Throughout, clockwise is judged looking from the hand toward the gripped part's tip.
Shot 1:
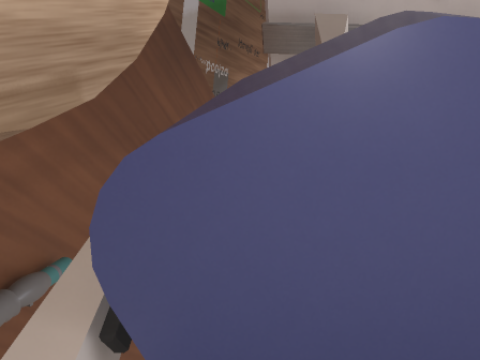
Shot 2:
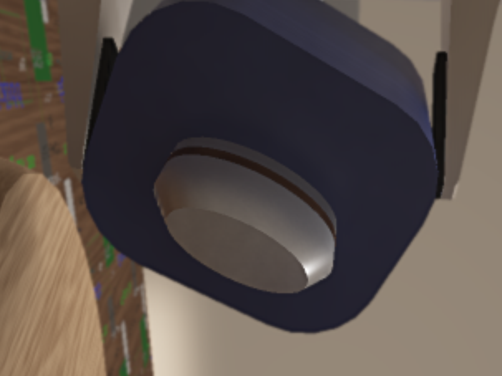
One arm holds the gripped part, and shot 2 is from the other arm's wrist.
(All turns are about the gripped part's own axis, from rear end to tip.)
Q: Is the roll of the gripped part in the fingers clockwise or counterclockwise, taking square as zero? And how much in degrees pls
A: Counterclockwise, 27°
